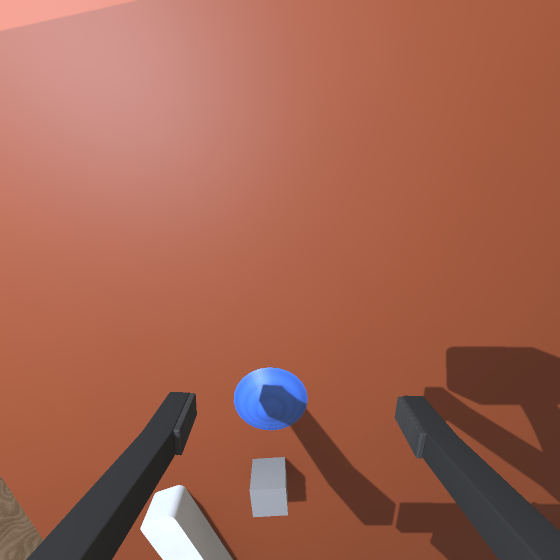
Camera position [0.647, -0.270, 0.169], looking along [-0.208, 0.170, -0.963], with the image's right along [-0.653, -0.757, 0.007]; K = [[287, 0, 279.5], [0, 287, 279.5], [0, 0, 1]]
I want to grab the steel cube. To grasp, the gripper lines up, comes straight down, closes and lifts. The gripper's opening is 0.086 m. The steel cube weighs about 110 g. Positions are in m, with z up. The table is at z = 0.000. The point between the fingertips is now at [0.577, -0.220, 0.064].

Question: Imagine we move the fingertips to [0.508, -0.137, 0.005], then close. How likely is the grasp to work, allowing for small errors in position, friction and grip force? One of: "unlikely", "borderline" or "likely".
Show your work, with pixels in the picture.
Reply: Open fingertips: [205, 472] and [323, 473]
Their height above the table: 0.005 m
Way in: clear.
The fingers overlap it by 0.018 m from their tips.
Width at the pads: 0.024 m
Once gripped, the pads press on it head-on.
Weight: about 110 g
Center of mass: [269, 485], 0.004 m horizontally from the middle of where it's gripped
The pads can hold that.
Answer: likely

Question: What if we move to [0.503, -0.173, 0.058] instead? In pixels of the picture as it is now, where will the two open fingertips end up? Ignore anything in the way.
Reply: [235, 534] and [396, 535]

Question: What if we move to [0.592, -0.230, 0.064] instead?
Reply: [188, 367] and [395, 370]
